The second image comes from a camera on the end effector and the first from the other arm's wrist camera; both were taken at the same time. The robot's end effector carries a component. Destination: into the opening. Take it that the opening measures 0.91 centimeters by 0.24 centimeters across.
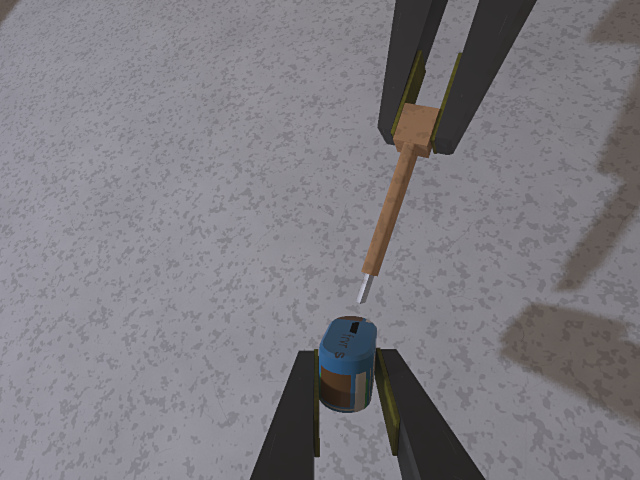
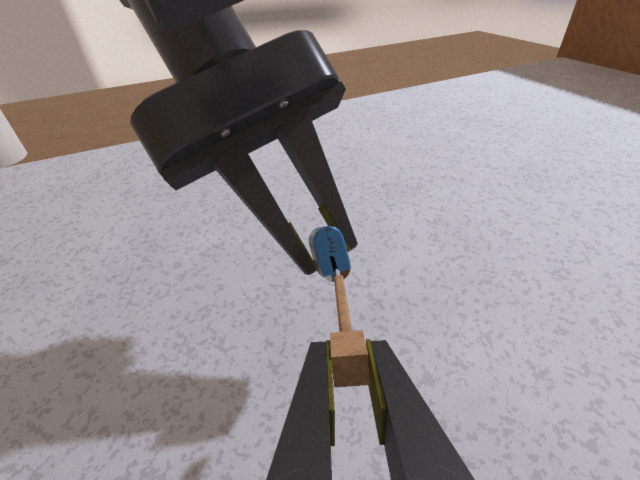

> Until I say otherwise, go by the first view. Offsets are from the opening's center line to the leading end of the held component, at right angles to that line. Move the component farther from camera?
No

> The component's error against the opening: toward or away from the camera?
Away

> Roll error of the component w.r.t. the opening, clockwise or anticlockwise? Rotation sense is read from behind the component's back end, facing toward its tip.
clockwise

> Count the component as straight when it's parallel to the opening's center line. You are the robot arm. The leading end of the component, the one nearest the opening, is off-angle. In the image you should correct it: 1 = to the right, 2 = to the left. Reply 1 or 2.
1

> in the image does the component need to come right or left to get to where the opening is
left

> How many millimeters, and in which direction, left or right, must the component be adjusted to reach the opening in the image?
1.7 mm, left

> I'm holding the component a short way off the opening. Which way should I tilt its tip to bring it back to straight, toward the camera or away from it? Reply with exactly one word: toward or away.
away

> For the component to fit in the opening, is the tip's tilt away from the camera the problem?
No

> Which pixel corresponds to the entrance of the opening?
(354, 327)

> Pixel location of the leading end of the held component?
(360, 302)

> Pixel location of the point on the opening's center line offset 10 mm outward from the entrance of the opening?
(355, 299)

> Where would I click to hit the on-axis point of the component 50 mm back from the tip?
(405, 165)

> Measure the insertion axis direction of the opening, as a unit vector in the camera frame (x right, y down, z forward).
[-0.01, 0.98, 0.20]

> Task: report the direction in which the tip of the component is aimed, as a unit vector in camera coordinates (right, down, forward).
[-0.32, 0.95, -0.01]

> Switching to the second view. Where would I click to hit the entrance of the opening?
(333, 263)

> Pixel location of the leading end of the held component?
(338, 276)

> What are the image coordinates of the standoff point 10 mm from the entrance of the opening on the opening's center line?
(338, 265)

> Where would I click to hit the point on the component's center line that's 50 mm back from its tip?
(345, 335)

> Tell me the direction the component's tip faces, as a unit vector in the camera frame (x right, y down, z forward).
[-0.01, -0.34, 0.94]

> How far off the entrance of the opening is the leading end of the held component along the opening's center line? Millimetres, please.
6.8 mm

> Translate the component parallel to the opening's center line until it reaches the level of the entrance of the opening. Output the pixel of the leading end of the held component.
(334, 274)

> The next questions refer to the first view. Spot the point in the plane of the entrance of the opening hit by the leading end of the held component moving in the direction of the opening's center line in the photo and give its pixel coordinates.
(359, 320)

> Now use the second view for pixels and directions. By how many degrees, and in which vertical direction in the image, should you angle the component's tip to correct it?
19° down

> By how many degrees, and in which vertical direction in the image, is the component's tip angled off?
19° up

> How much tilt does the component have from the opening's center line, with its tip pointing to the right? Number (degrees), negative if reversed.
+10

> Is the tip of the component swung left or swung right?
It's swung right.
